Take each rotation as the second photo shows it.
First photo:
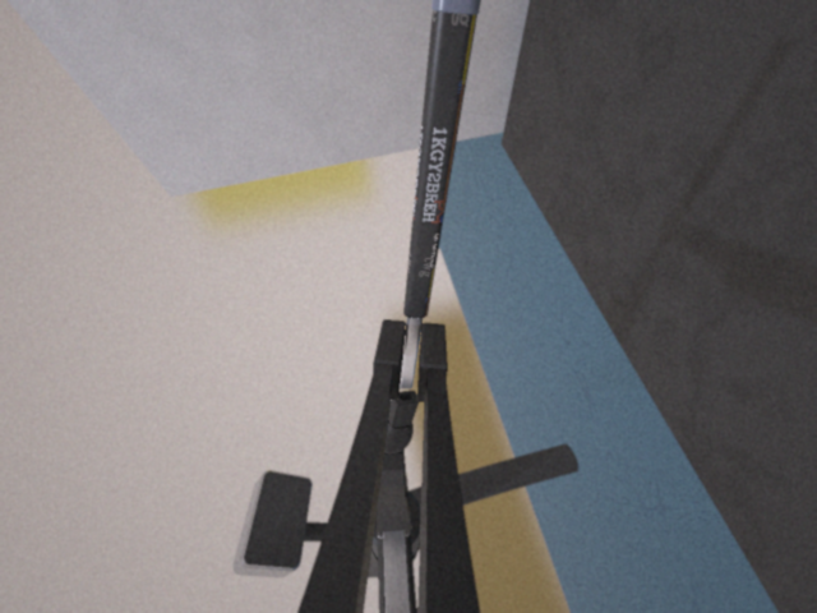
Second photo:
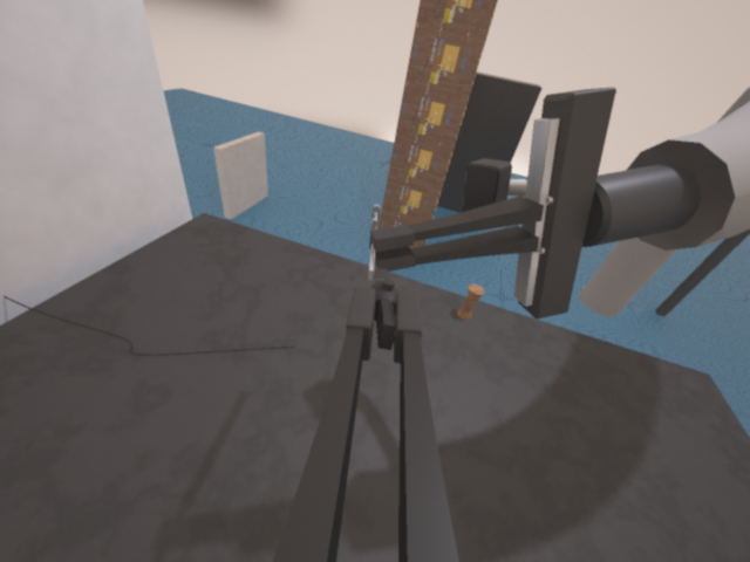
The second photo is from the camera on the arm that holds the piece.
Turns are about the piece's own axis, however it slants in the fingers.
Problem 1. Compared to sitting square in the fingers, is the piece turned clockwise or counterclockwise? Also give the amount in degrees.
Clockwise, 9°
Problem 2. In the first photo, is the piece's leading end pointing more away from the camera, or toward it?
Toward
